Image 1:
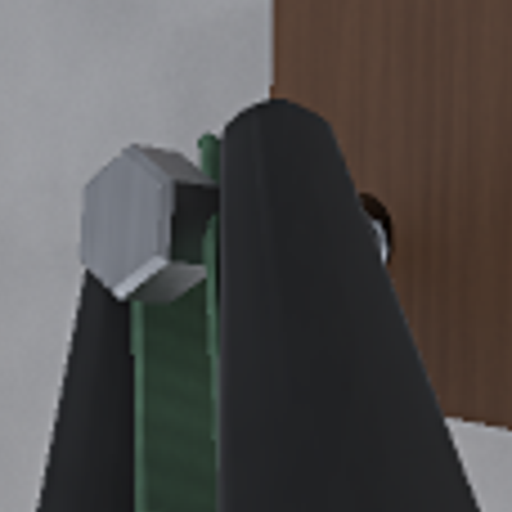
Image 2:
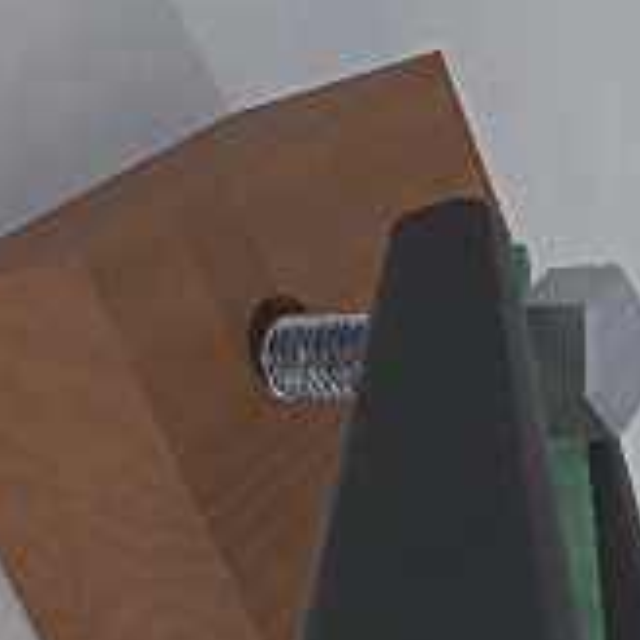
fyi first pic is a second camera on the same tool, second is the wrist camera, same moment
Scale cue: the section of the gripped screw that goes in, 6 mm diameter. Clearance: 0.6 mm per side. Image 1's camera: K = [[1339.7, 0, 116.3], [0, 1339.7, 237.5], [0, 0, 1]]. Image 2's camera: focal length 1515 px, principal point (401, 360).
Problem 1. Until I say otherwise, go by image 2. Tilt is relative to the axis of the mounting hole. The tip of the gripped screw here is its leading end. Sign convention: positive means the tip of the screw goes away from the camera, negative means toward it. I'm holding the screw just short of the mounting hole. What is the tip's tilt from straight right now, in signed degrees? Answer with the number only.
-8
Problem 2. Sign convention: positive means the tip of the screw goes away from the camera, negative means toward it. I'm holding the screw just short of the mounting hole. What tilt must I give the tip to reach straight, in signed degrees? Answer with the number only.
8
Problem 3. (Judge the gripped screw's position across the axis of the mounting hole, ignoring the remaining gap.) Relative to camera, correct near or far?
Far
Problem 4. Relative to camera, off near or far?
Near
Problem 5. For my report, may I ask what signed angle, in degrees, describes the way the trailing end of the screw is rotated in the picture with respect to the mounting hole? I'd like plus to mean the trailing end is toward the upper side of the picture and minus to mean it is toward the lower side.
-6°
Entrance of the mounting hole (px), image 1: (362, 237)
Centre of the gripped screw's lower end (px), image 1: (361, 252)
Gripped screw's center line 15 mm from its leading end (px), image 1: (228, 235)
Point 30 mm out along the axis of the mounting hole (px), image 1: (33, 237)
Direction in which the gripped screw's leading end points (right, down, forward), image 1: [0.76, 0.09, 0.64]
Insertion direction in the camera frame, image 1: [0.86, 0.00, 0.52]
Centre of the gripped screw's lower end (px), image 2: (284, 357)
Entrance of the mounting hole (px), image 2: (285, 344)
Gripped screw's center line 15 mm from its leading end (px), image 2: (473, 354)
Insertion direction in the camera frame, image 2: [-0.76, 0.11, 0.64]
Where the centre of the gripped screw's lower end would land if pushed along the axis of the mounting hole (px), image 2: (278, 358)
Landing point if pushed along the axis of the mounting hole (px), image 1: (367, 252)
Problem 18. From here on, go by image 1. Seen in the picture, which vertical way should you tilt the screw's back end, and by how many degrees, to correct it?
Down, 5°
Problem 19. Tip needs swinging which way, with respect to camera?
Toward the camera.
